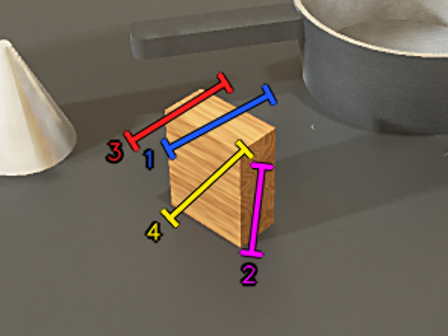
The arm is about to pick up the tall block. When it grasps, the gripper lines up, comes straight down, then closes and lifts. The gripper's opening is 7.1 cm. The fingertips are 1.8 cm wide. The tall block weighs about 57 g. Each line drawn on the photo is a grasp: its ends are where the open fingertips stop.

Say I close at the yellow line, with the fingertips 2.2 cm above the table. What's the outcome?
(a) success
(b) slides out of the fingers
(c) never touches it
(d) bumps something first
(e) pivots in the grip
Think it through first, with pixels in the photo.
Open fingertips: [169, 218] and [244, 149]
Way in: clear.
The fingers overlap it by 4.4 cm from their tips.
Width at the pads: 2.8 cm
Once gripped, the pads press on it head-on.
Weight: about 57 g
Center of mass: [221, 168], 0.6 cm horizontally from the middle of where it's gripped
The pads can hold that.
Answer: a
